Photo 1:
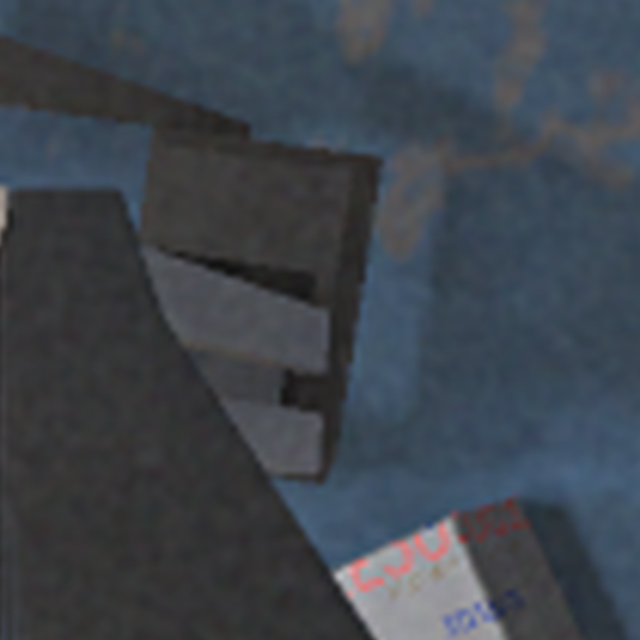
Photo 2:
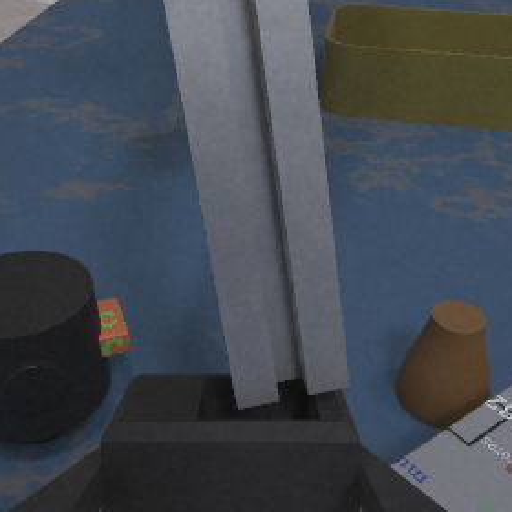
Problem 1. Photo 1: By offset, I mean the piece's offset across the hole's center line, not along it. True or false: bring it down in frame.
False
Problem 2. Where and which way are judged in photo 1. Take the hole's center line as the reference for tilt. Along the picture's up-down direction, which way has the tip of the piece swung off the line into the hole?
Downward
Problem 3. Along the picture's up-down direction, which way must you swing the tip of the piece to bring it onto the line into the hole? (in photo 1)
Upward
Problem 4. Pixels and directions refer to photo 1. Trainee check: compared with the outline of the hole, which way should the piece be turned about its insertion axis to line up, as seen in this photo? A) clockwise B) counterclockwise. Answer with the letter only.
A
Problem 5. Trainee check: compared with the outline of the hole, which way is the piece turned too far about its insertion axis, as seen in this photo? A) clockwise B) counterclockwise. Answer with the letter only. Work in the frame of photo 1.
B
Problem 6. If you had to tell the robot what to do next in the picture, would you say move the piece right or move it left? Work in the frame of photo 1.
I'd say move it left.
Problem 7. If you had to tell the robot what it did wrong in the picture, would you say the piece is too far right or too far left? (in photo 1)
I'd say it's too far right.
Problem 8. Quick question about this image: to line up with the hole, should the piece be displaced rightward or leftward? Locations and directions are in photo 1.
It should be displaced leftward.
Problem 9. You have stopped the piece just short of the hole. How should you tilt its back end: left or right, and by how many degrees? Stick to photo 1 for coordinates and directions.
Right, 14°
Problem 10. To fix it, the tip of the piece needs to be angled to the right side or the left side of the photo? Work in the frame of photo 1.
It needs to be angled to the left side.
